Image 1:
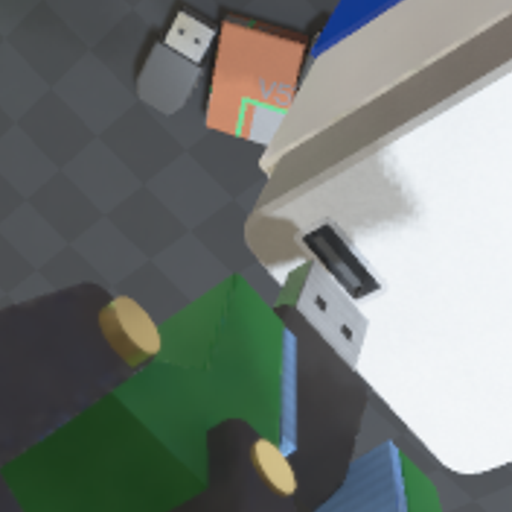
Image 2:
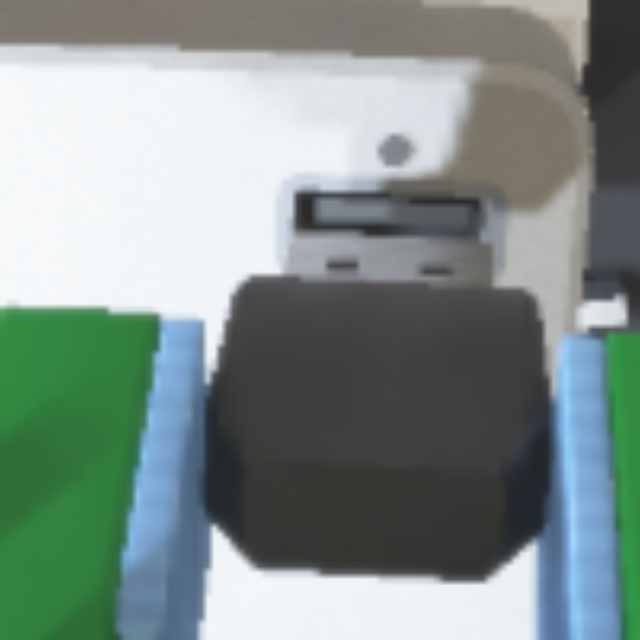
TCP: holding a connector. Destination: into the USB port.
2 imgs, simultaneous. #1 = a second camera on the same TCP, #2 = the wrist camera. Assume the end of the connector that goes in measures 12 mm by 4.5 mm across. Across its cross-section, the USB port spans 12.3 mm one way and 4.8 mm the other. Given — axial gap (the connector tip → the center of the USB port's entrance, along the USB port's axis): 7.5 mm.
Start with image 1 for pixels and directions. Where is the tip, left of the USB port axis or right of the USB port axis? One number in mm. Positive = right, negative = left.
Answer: 0.0
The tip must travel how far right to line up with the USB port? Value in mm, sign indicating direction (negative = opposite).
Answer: 0.0
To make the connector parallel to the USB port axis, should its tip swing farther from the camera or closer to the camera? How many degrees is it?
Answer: 0 degrees
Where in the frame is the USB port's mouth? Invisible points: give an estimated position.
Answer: (341, 262)
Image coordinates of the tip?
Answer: (329, 296)
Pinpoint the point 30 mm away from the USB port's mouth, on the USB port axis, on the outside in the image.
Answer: (285, 417)
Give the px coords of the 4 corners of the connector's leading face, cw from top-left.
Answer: (288, 270), (314, 257), (370, 321), (344, 334)
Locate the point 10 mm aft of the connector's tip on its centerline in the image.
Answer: (311, 346)
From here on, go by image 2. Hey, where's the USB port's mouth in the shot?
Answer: (391, 230)
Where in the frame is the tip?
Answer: (389, 271)
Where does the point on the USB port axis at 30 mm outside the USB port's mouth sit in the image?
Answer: (382, 427)
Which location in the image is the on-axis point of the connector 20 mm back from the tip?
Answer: (380, 405)
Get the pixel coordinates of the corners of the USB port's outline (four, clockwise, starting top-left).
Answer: (293, 189), (492, 198), (487, 271), (291, 261)
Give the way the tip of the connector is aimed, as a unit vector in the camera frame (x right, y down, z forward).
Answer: [0.05, -0.47, 0.88]
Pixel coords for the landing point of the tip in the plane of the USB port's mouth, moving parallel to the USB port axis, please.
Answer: (391, 229)
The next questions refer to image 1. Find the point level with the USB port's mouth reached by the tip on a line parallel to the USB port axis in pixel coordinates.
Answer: (341, 263)
